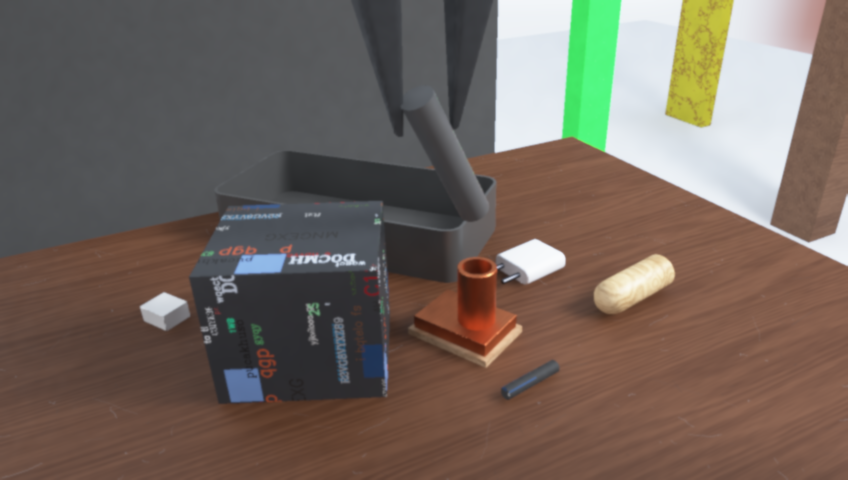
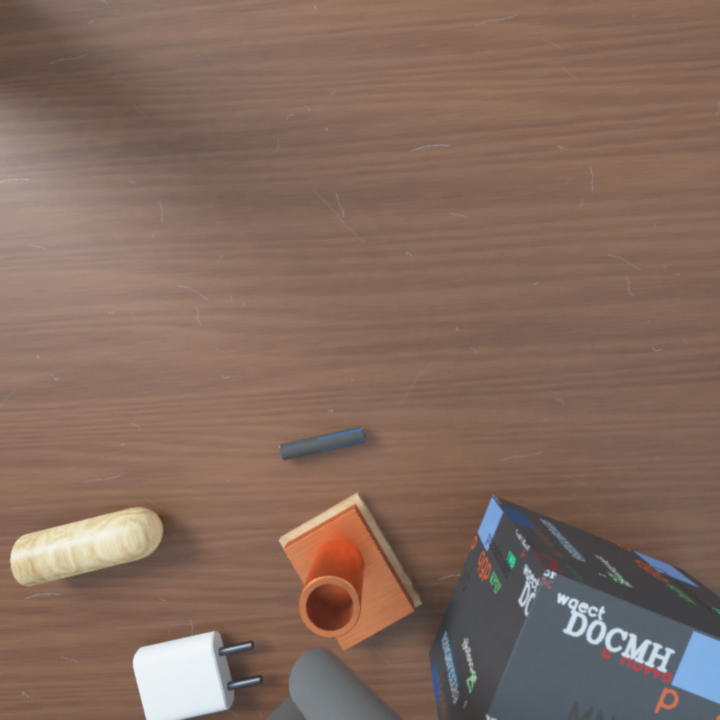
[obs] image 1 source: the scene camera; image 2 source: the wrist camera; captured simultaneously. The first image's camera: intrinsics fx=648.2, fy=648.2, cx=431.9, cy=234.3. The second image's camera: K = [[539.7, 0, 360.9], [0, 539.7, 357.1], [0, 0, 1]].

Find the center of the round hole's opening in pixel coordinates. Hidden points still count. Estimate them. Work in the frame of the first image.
[477, 266]
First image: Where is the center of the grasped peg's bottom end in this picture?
[474, 209]
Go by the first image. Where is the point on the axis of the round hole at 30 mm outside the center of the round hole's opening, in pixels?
[477, 227]
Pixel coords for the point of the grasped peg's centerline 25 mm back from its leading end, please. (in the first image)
[461, 184]
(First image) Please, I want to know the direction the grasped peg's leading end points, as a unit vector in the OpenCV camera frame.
[0.38, 0.61, 0.69]
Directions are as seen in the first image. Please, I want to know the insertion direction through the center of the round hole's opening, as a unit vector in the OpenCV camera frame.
[0.02, 0.88, 0.47]
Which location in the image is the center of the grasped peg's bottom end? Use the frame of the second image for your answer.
[316, 678]
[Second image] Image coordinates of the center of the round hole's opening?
[329, 607]
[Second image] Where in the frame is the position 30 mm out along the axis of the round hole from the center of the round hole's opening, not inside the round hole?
[321, 646]
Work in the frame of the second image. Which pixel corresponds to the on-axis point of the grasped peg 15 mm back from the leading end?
[332, 696]
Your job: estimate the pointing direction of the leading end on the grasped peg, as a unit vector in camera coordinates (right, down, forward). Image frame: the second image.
[-0.42, 0.14, 0.90]
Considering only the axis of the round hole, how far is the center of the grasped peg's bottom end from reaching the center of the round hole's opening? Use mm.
40.2 mm
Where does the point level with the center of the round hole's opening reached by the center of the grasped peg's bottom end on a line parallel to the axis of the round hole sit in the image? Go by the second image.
[328, 620]
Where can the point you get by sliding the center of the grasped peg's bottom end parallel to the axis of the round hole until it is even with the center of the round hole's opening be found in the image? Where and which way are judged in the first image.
[474, 262]
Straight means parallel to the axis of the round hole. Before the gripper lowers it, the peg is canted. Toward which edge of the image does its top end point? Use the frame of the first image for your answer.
Left
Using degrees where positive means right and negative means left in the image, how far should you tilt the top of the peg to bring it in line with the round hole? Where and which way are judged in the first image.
20°
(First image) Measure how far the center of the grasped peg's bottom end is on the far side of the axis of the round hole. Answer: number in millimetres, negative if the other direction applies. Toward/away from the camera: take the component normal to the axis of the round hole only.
5.4
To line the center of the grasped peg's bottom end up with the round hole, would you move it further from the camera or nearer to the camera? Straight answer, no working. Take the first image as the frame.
nearer
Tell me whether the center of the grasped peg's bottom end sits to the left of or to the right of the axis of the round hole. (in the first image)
left
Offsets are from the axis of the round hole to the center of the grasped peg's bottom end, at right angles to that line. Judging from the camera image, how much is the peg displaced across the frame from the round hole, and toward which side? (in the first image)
2.1 mm toward the left
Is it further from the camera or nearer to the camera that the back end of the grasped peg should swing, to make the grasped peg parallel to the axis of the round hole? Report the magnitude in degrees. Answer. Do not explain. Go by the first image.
21° further
